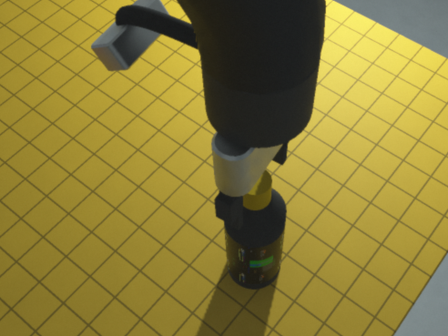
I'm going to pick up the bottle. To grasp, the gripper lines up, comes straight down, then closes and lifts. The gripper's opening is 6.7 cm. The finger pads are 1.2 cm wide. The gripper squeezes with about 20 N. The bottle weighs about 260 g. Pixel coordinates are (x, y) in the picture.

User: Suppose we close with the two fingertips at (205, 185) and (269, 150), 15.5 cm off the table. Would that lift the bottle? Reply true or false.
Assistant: false
